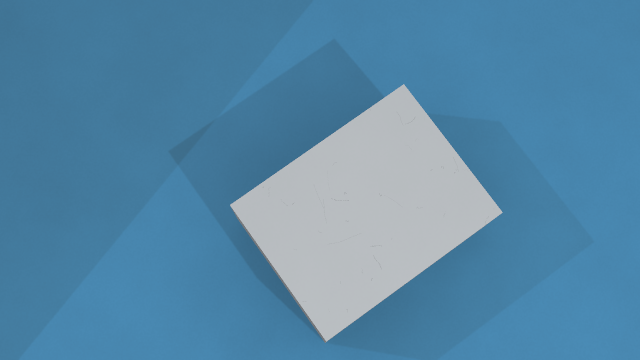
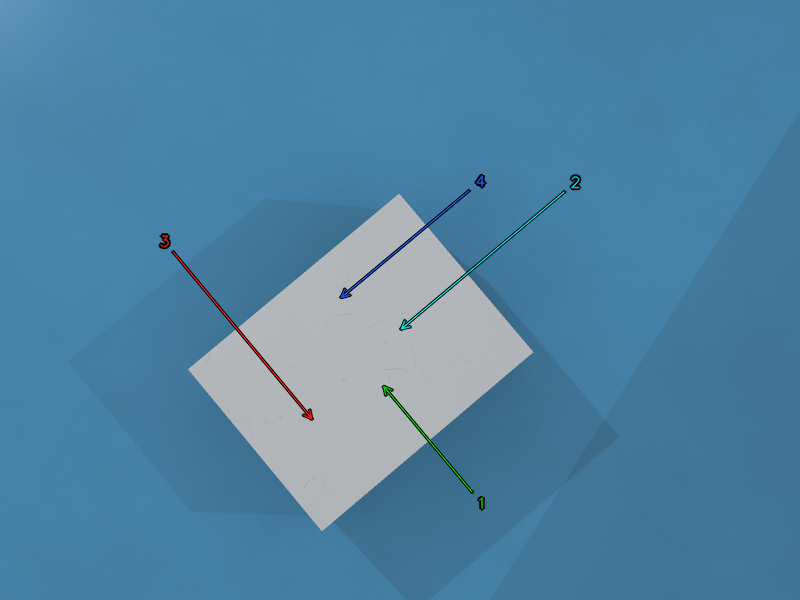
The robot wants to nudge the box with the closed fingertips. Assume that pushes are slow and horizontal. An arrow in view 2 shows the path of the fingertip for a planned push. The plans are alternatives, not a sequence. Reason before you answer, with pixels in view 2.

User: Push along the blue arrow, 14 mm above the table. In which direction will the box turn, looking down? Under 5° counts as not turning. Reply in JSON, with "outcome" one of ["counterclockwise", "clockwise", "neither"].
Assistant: Center of mass: (362, 361)
Path: (469, 190) to (341, 297)
Looking along the push, its line passes 18 mm right of the center of mass.
Pushing on the right turns it counterclockwise.
Answer: {"outcome": "counterclockwise"}

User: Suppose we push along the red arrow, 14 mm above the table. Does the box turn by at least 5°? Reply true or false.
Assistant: Center of mass: (362, 361)
Path: (173, 251) to (311, 418)
Looking along the push, its line passes 22 mm right of the center of mass.
Pushing on the right turns it counterclockwise.
Answer: true
